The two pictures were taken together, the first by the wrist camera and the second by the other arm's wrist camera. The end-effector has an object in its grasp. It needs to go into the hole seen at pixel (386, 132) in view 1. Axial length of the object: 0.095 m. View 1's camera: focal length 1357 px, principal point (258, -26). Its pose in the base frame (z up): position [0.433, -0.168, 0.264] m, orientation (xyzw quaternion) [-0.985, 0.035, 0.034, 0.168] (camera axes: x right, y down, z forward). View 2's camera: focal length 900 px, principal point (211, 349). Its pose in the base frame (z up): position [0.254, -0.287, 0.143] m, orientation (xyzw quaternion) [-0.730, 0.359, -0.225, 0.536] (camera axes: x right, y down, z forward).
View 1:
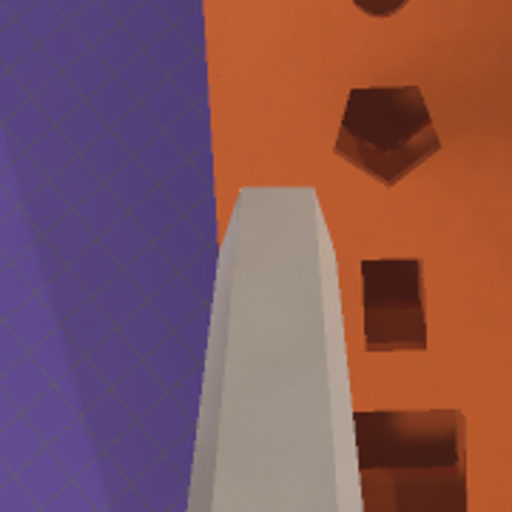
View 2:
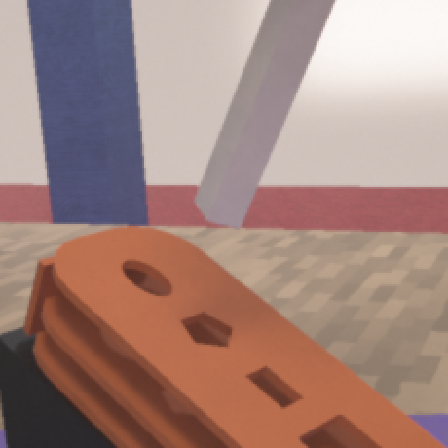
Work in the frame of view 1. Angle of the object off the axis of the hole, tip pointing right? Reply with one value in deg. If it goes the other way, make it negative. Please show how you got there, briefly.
Tip at (277, 233)
50 mm back along its center line: (275, 445)
If it were straight, that would be at (249, 434)
The difference has a component of 25.7 px right
At about 12.09 px/mm, that's 25.7 / 12.09 = 2.1 mm
Its tail end leans asin(2.1 / 50) = 2° that way, so its tip points left
So: -2

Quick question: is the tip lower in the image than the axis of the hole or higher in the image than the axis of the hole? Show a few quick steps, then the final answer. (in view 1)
Tip at (277, 233), hole at (386, 132)
Gap along the axis ≈ 42.7 mm
Pushed straight in, it lands at (290, 139)
Its miss has a component of 7.8 px down in the image
Scale that way ≈ 6.54 px/mm
Offset = 7.8 / 6.54 = 1.2 mm
So: lower

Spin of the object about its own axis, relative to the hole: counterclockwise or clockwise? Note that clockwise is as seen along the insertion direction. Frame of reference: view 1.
clockwise
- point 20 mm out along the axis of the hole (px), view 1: (391, 171)
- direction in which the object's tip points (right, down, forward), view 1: [0.02, -0.16, 0.99]
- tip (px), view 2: (219, 214)
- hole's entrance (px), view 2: (208, 330)
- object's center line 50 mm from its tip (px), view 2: (297, 21)
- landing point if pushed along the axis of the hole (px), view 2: (174, 344)

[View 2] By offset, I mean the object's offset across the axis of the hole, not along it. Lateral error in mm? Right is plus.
-7.6 mm

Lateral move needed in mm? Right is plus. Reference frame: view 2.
7.6 mm

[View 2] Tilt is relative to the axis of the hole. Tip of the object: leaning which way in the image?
Left
